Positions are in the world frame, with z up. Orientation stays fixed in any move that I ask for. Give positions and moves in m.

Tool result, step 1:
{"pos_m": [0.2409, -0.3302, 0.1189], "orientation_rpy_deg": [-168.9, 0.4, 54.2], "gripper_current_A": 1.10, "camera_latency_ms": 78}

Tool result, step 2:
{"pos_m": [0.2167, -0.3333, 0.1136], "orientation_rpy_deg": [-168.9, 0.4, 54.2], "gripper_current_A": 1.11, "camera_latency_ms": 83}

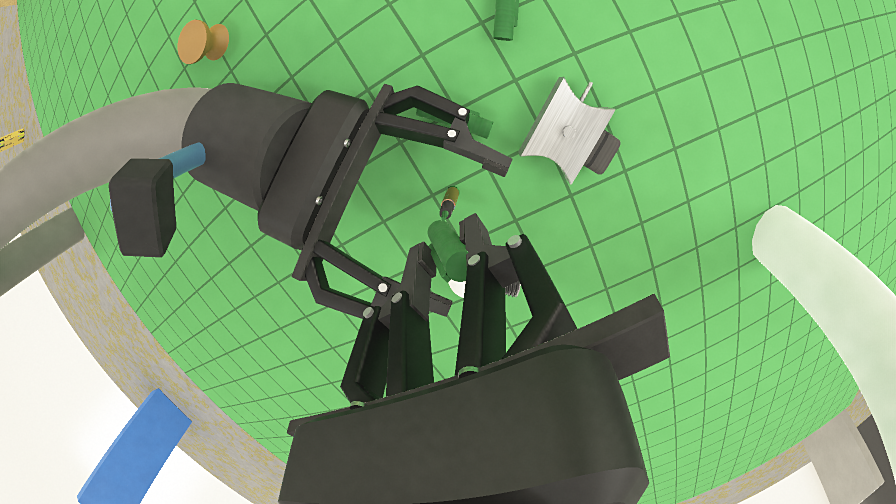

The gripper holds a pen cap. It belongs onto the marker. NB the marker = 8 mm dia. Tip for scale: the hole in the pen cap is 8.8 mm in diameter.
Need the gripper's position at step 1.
[0.2409, -0.3302, 0.1189]

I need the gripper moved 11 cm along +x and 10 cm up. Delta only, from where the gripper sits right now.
[0.1100, 0.0000, 0.1000]
